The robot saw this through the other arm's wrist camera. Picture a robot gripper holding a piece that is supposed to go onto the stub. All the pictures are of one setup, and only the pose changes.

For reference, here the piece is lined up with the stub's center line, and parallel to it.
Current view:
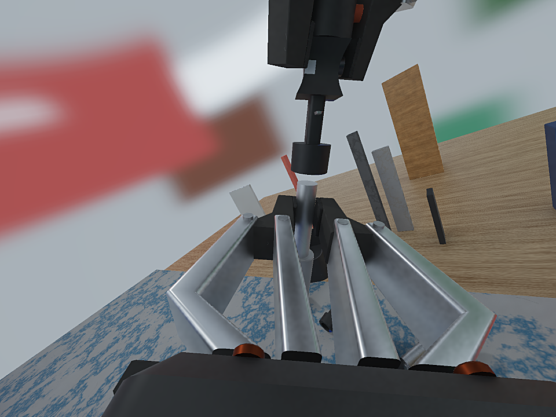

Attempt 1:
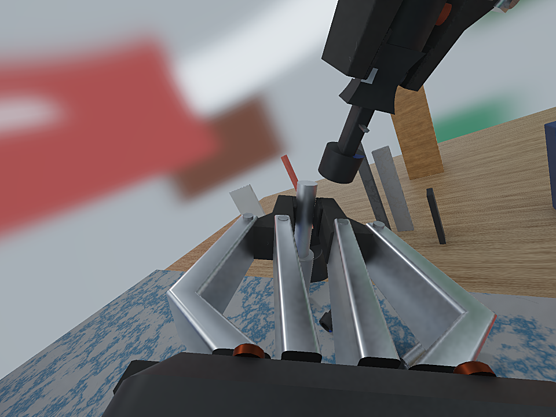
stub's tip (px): (307, 182)
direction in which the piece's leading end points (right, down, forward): [-0.19, 0.77, 0.61]

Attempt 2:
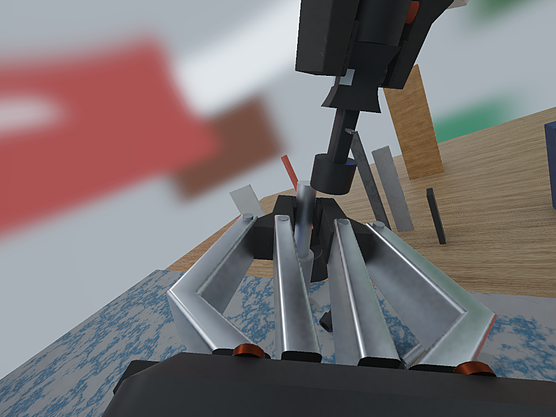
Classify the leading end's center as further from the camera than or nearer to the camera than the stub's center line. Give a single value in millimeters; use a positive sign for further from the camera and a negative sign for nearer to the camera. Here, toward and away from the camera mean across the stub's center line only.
-9.0
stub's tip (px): (307, 182)
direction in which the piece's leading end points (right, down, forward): [-0.10, 0.88, 0.47]
